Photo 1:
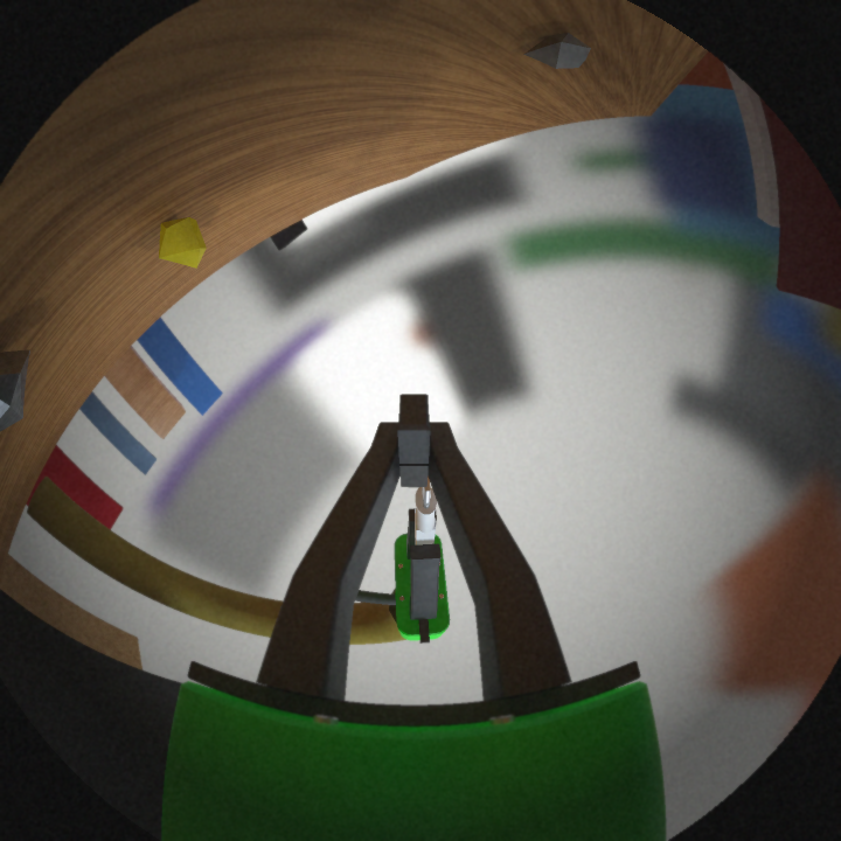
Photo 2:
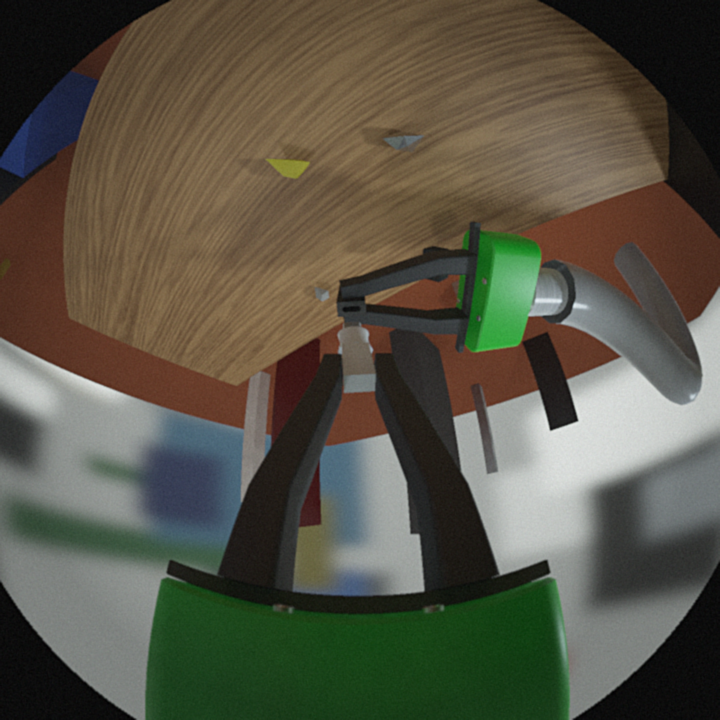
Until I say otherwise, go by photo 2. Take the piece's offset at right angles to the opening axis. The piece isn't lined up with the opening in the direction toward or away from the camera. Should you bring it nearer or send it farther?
Nearer

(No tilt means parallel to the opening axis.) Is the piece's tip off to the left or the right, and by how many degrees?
The left, 5°

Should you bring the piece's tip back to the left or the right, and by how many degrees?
The right, 5°
